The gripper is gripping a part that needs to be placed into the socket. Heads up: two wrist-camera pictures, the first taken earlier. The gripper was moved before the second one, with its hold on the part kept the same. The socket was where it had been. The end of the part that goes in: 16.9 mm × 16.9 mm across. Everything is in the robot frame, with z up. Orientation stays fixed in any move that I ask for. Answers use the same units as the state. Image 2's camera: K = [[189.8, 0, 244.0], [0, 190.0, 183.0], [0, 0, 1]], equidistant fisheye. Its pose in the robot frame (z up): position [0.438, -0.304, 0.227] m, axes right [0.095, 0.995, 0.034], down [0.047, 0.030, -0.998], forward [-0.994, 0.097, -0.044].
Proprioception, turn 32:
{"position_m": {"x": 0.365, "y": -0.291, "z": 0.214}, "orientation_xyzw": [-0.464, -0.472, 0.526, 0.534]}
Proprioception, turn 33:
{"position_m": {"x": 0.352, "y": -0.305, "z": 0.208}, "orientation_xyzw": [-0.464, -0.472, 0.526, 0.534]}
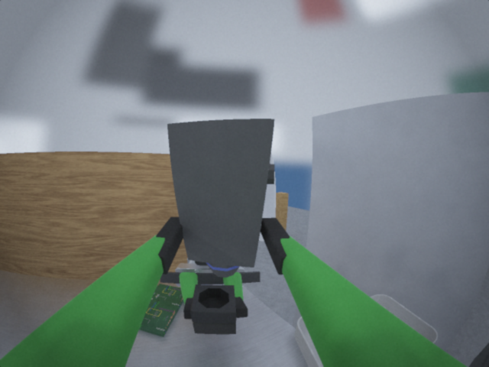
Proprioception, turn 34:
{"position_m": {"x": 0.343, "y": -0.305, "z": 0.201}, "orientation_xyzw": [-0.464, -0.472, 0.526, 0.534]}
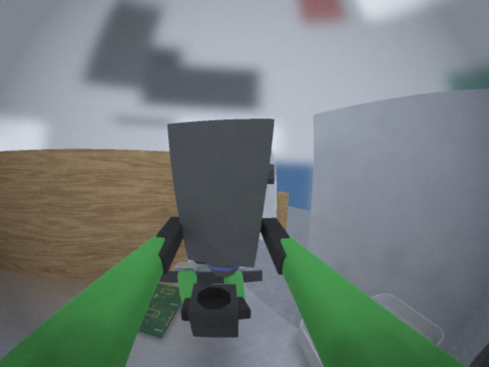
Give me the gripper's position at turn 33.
{"x": 0.352, "y": -0.305, "z": 0.208}
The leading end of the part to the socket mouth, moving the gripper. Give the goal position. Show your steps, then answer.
Now at {"x": 0.343, "y": -0.305, "z": 0.201}
Move by {"x": -0.003, "y": -0.006, "z": -0.020}
x: 0.343 - 0.003 = 0.340
y: -0.305 - 0.006 = -0.311
z: 0.201 - 0.020 = 0.181
Answer: {"x": 0.340, "y": -0.311, "z": 0.181}
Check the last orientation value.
[-0.464, -0.472, 0.526, 0.534]
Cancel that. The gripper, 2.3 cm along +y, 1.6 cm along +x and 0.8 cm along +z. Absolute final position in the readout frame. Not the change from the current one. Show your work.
Now at {"x": 0.343, "y": -0.305, "z": 0.201}
Move by {"x": 0.016, "y": 0.023, "z": 0.008}
x: 0.343 + 0.016 = 0.359
y: -0.305 + 0.023 = -0.282
z: 0.201 + 0.008 = 0.209
Answer: {"x": 0.359, "y": -0.282, "z": 0.209}
